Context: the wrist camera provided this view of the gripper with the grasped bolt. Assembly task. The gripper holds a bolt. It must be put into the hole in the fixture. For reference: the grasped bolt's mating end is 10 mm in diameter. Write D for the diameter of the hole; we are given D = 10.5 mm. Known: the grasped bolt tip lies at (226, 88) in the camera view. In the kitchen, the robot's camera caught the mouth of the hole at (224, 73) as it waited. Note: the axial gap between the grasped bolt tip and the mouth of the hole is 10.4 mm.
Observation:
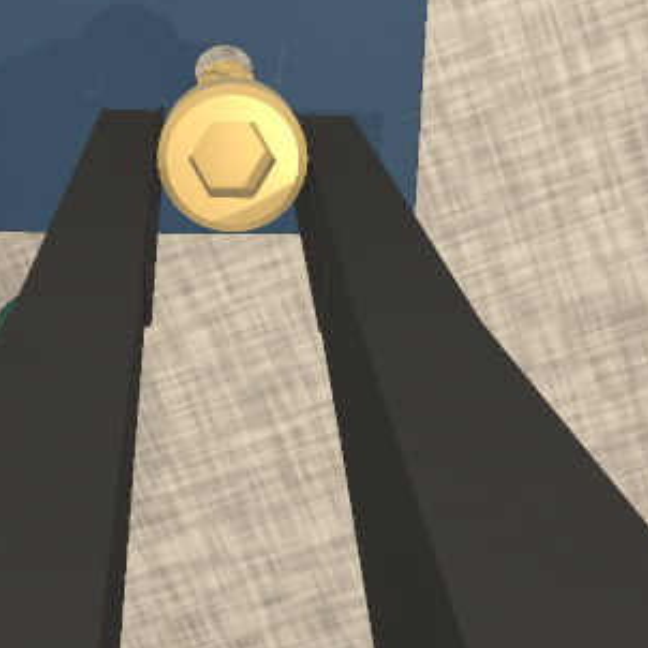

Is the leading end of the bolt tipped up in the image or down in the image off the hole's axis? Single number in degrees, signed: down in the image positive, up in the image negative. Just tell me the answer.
7

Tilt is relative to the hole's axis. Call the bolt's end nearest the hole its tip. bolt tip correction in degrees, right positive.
-2

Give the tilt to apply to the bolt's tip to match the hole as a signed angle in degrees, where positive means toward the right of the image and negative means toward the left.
-2°

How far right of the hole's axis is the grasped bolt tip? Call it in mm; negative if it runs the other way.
0
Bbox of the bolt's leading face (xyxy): [198, 60, 254, 117]
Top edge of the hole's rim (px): (224, 45)
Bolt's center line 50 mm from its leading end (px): (231, 145)
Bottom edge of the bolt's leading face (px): (226, 117)
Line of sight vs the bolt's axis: 7 deg
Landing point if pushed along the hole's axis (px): (224, 74)
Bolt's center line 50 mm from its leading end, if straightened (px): (243, 199)
